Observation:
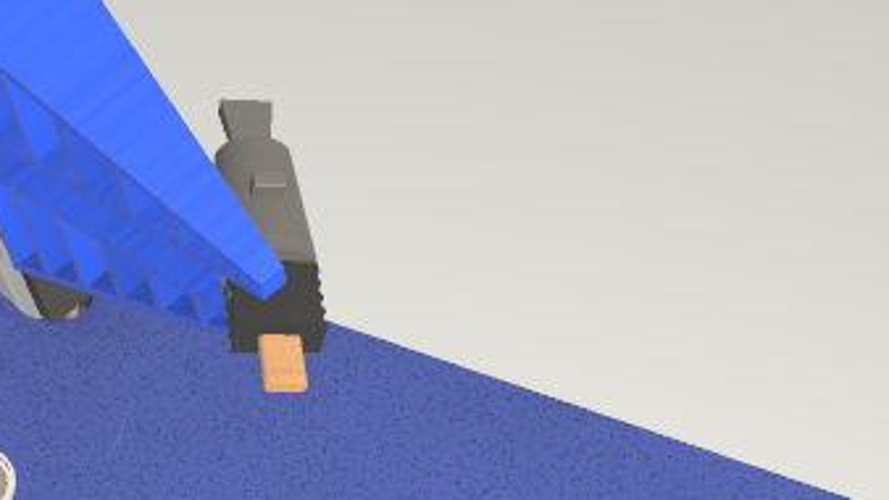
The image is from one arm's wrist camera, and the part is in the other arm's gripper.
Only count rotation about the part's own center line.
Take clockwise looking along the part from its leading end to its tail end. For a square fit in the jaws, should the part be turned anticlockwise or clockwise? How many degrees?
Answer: 18° anticlockwise

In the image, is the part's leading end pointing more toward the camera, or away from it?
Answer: Toward

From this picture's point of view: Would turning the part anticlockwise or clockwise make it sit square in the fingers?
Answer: Anticlockwise

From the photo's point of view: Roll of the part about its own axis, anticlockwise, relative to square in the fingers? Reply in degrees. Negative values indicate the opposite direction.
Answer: -18
